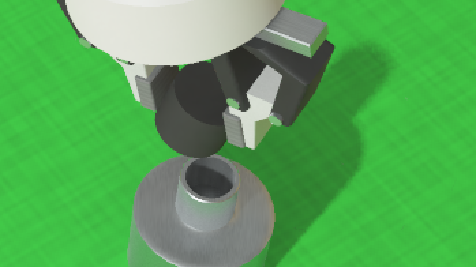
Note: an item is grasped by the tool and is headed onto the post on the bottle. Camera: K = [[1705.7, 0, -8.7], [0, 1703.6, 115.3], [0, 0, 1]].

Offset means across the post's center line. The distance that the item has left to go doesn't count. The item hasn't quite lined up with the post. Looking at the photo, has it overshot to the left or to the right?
It has overshot to the left.
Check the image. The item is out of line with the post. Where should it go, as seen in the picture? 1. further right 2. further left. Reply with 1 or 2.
1
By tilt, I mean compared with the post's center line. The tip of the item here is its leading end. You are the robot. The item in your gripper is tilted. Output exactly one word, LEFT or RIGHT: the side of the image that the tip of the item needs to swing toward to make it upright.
RIGHT
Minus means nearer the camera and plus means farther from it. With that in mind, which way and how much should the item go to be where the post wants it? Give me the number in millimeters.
+5.4 mm
